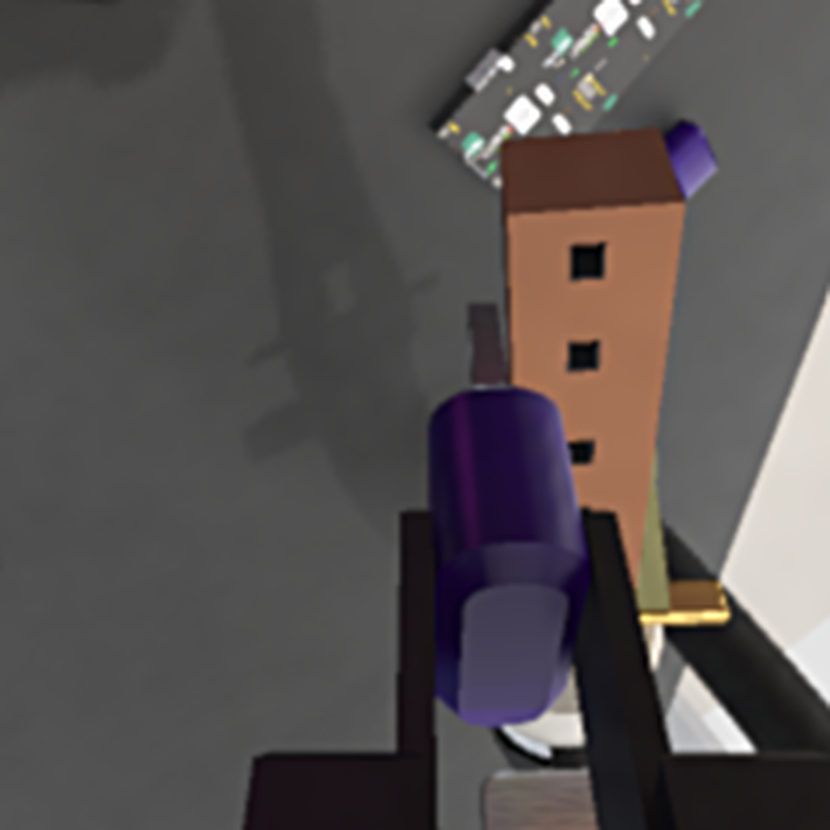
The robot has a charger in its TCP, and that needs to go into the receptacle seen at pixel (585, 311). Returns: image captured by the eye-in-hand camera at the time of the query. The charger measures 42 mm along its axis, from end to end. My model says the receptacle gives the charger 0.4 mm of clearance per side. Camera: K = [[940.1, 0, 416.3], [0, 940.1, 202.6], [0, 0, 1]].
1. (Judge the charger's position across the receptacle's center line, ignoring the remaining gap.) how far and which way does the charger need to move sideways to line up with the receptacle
17.3 mm right

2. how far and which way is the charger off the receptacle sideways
17.3 mm left

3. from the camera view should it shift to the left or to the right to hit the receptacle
to the right

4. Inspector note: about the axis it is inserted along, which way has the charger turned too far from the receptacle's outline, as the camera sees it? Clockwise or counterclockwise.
clockwise

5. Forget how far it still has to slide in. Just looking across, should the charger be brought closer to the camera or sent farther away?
farther away

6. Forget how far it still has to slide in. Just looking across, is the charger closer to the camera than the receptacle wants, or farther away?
closer
